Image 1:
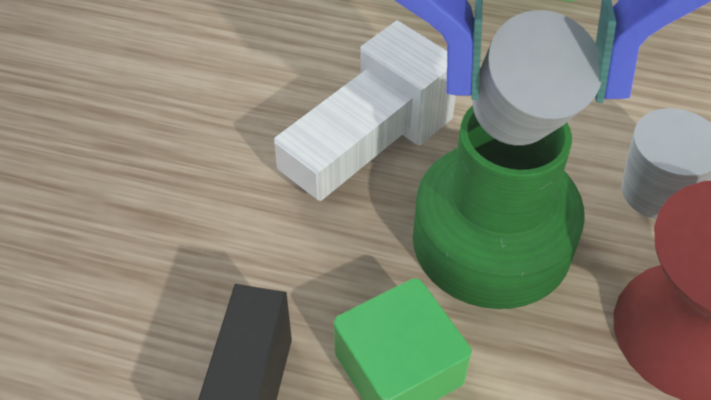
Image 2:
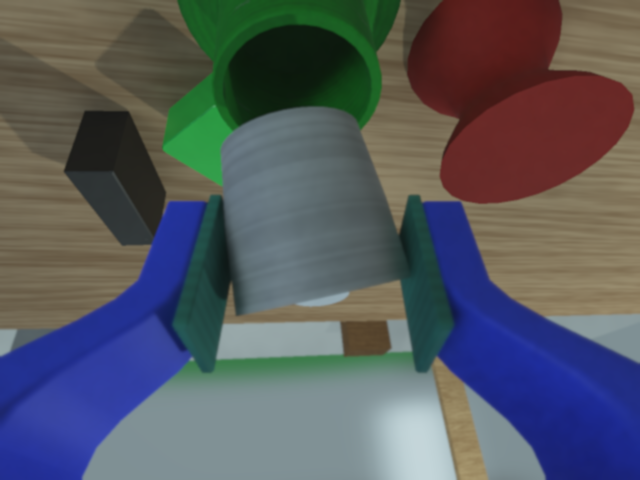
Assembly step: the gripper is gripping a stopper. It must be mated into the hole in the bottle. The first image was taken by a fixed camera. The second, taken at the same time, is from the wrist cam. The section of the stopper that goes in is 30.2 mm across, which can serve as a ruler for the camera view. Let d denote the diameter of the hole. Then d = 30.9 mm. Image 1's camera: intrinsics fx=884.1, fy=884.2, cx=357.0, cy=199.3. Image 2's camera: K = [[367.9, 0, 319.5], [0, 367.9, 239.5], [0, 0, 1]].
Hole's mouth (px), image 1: (516, 132)
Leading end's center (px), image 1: (515, 103)
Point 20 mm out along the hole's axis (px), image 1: (526, 87)
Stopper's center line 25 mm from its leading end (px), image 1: (540, 70)
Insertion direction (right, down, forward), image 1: [-0.01, 0.61, 0.79]
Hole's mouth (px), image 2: (298, 98)
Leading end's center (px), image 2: (290, 144)
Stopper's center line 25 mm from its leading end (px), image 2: (318, 270)
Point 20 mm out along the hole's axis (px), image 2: (303, 171)
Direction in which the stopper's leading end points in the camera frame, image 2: [-0.22, -0.97, 0.14]
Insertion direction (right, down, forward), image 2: [-0.08, -0.86, 0.50]
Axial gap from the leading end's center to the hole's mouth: 12.8 mm
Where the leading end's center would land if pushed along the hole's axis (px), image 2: (288, 99)
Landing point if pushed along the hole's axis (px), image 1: (509, 132)
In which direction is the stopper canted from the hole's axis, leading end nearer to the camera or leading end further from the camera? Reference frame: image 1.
Further
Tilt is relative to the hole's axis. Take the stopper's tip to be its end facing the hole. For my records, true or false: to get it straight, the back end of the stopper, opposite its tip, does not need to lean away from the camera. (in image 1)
False
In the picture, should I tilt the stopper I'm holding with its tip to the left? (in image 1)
No
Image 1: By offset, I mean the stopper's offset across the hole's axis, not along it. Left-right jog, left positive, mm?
-2.1 mm
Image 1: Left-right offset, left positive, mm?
2.1 mm
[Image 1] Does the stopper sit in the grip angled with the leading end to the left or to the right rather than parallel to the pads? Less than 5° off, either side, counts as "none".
Left
